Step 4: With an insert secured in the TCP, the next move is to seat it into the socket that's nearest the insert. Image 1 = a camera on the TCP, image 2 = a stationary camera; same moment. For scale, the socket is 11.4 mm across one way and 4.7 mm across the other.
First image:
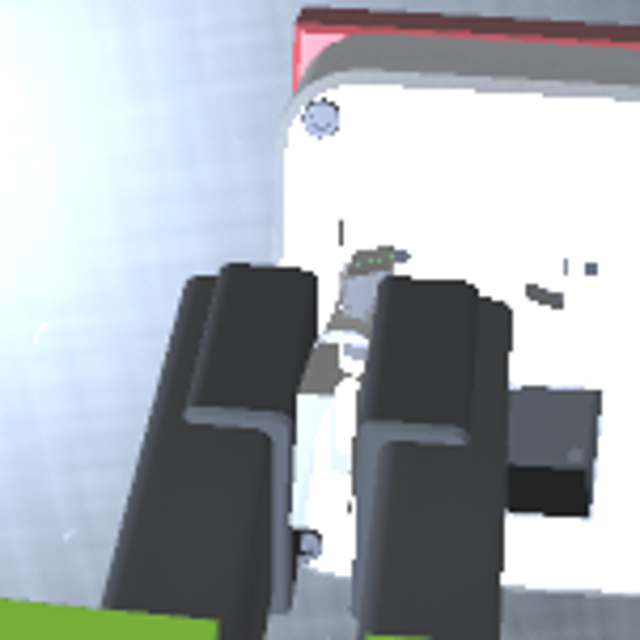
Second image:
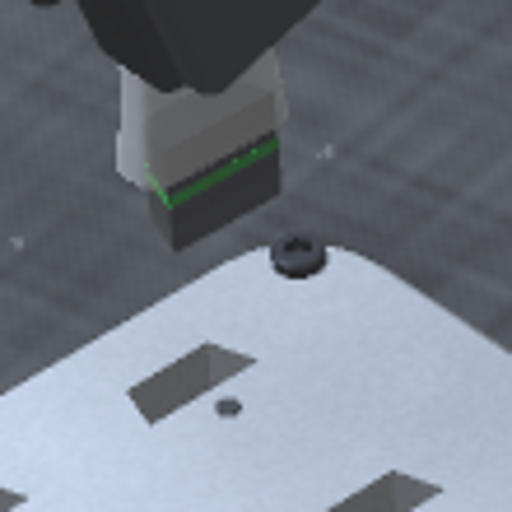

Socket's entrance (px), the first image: (358, 254)
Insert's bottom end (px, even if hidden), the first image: (372, 288)
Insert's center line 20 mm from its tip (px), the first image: (354, 352)
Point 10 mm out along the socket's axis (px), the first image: (351, 281)
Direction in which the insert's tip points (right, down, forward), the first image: [0.10, -0.26, 0.96]
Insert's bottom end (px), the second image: (210, 213)
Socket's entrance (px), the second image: (185, 379)
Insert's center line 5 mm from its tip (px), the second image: (205, 161)
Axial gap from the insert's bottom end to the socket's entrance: 17.4 mm
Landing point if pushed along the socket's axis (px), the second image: (225, 385)
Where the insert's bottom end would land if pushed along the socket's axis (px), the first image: (382, 241)
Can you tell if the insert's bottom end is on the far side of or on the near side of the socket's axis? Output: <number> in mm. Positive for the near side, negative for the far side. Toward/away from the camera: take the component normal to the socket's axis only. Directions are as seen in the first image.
2.2
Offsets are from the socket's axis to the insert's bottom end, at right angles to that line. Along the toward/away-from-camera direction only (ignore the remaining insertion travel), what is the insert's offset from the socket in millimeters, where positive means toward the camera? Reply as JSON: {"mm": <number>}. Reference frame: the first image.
{"mm": 2.2}
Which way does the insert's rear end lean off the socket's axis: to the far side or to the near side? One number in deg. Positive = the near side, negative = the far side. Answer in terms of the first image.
0.4
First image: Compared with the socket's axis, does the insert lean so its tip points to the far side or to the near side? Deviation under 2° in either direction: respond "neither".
neither
